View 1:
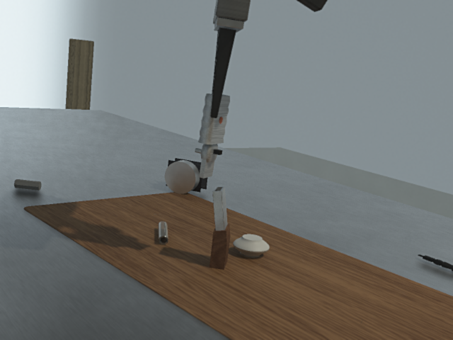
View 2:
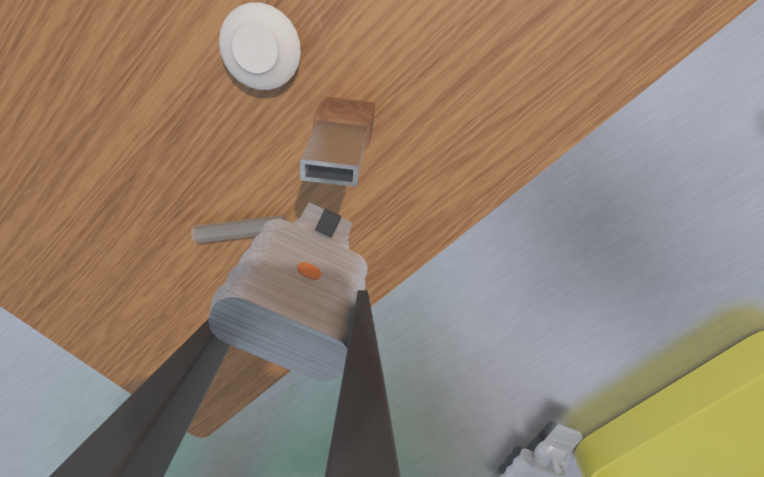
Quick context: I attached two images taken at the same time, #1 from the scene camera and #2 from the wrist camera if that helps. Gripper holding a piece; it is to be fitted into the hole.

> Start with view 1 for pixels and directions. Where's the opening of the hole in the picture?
(218, 189)
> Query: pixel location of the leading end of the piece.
(205, 176)
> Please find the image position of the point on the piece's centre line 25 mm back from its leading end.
(209, 150)
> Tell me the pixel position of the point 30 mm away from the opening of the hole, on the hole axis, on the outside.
(216, 156)
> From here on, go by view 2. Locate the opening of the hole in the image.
(329, 173)
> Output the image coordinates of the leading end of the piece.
(328, 217)
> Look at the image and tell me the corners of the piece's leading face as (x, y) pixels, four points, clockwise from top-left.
(310, 202), (351, 222), (346, 231), (305, 212)
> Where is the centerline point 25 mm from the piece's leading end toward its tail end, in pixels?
(317, 245)
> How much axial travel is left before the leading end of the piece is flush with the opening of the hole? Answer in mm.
12 mm
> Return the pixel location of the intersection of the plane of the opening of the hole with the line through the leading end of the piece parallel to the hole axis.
(333, 199)
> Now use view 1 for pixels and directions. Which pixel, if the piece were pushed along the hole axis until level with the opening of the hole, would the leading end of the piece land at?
(206, 189)
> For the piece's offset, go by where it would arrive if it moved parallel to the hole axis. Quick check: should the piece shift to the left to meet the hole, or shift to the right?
It should shift to the right.
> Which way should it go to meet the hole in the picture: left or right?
Right
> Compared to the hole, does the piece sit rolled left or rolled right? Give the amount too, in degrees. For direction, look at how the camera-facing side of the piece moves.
left, 20.1°
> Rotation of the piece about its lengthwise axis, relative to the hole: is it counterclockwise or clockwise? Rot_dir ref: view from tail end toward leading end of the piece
clockwise
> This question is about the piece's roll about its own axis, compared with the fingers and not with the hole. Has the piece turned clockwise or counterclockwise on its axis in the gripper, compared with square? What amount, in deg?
clockwise, 30.0°
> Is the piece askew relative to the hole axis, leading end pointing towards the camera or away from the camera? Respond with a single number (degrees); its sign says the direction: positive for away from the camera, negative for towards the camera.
2.2
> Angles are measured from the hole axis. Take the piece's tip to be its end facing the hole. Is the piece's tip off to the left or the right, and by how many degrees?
The left, 13.1°
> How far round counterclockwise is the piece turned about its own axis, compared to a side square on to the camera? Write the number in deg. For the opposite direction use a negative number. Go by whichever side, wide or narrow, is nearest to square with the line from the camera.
-27.9
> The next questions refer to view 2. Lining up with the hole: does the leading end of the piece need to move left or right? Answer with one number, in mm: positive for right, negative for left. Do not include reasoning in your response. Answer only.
-4
